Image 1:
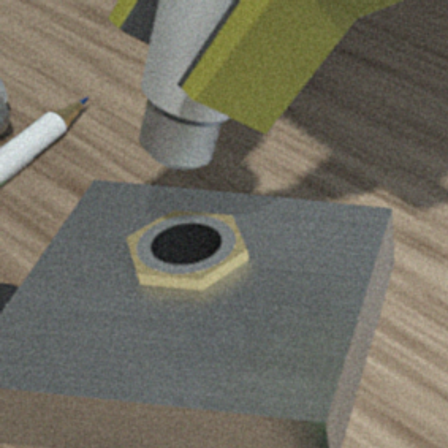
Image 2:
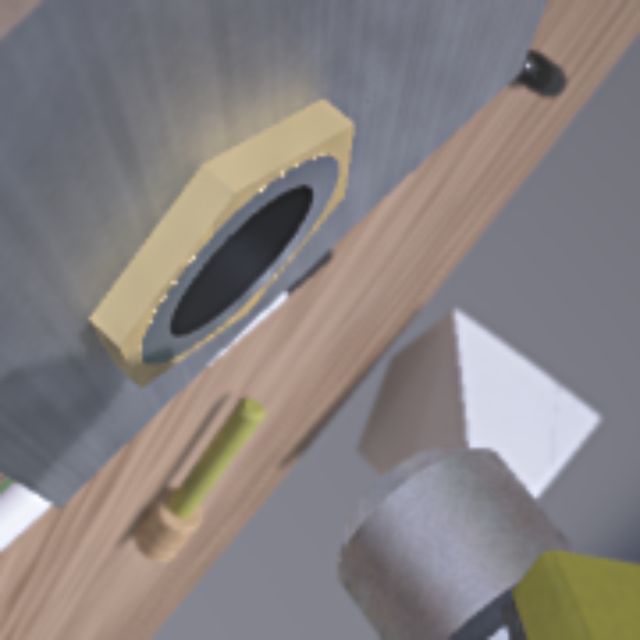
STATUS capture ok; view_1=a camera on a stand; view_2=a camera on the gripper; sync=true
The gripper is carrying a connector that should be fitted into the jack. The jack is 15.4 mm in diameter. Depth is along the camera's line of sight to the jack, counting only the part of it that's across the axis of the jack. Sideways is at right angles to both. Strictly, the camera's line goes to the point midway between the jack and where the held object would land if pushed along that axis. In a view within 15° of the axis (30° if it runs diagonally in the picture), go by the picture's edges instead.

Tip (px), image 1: [173, 155]
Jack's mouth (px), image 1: [186, 243]
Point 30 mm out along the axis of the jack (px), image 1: [160, 122]
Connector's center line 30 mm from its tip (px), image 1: [206, 23]
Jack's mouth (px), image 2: [242, 262]
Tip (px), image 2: [403, 497]
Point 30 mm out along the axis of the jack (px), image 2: [538, 568]
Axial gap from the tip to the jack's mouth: 19.9 mm
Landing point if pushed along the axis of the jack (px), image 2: [205, 299]
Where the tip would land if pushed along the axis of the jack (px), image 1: [190, 232]
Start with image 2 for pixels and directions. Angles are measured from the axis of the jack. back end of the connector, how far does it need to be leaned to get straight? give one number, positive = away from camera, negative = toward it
+21°
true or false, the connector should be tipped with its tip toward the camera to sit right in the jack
true
